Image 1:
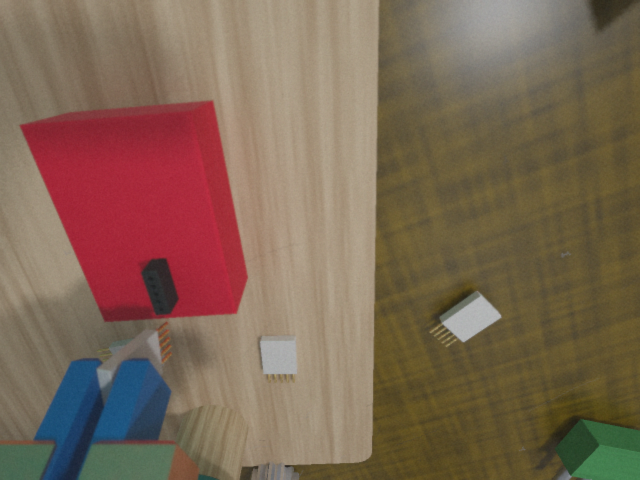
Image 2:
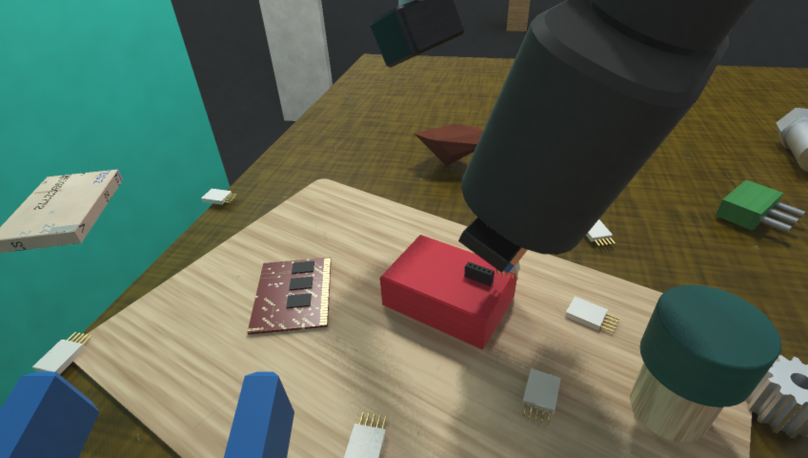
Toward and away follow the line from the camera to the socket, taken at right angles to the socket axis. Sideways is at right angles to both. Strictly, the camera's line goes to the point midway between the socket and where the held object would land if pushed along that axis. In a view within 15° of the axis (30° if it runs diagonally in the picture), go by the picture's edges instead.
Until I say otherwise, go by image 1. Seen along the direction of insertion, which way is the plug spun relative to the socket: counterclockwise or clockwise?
It's spun clockwise.
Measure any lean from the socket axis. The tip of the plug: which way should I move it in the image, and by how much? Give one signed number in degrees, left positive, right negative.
15°
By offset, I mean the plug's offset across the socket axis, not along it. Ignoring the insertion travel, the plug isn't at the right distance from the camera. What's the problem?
It's too far from the camera.
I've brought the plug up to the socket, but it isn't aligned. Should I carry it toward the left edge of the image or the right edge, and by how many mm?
The left edge, 9 mm
